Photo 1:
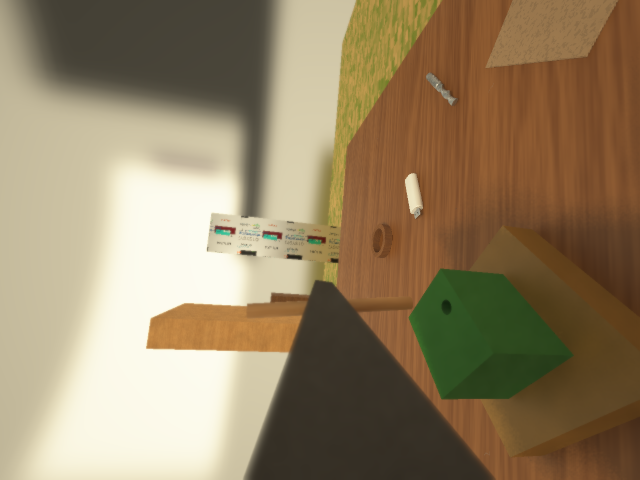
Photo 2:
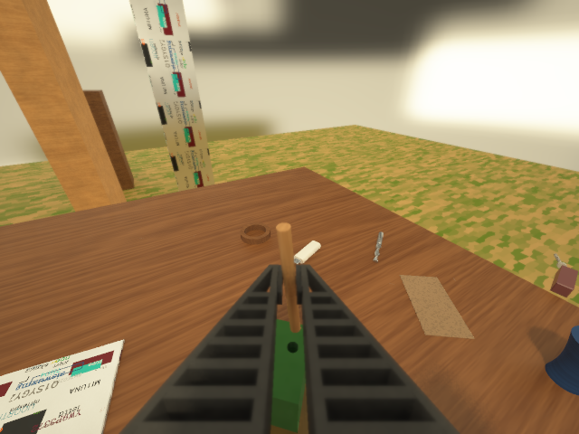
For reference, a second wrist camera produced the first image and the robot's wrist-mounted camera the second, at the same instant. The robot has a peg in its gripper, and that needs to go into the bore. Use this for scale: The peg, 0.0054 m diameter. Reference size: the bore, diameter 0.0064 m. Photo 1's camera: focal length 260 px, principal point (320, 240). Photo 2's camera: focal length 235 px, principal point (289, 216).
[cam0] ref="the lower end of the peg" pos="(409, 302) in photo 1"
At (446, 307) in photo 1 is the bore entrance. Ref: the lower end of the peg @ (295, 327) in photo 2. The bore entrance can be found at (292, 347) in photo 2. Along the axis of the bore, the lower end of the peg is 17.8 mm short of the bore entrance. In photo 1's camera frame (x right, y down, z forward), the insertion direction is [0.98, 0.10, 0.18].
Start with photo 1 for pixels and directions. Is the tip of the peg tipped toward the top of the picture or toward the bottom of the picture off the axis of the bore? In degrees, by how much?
6 degrees up
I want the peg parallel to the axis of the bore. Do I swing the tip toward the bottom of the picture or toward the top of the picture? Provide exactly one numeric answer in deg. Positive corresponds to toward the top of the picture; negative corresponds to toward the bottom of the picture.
-6
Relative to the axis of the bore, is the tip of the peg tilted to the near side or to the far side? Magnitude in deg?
0 degrees
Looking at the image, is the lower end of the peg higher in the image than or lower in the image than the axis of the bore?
higher
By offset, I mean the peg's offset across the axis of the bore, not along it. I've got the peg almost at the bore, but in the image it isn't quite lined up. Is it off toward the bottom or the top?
top
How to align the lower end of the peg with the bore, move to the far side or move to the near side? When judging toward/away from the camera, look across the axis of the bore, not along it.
far side
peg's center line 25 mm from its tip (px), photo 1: (351, 305)
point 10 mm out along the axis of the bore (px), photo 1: (425, 305)
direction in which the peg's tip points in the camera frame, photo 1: [0.98, 0.00, 0.20]
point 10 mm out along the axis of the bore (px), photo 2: (292, 336)
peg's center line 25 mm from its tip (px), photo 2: (291, 297)
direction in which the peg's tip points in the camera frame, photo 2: [0.08, 0.83, 0.56]
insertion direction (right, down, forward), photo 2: [0.00, 0.86, 0.51]
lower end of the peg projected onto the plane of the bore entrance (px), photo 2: (295, 347)
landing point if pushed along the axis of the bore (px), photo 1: (447, 305)
